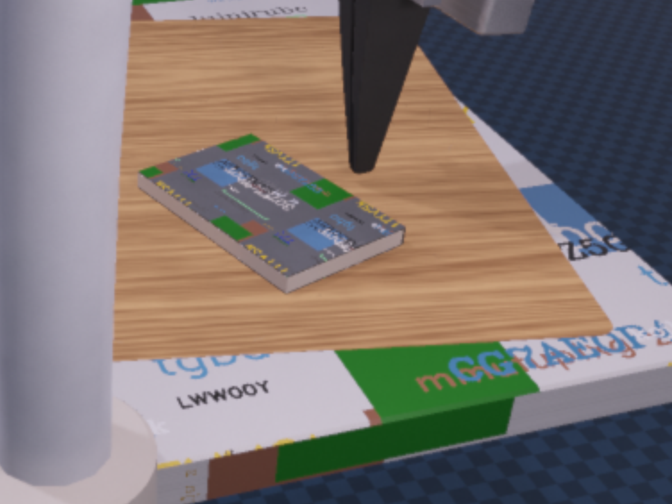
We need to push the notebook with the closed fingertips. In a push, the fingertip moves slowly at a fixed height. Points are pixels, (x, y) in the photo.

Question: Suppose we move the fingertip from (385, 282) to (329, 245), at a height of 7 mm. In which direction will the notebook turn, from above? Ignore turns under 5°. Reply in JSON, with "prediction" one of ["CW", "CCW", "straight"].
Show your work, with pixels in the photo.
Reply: In the photo, it goes mostly left.
The center of mass is at (267, 206).
The push's line passes through the center of mass.
Pushing left, through the center of mass, slides it with almost no turn.
Answer: {"prediction": "straight"}
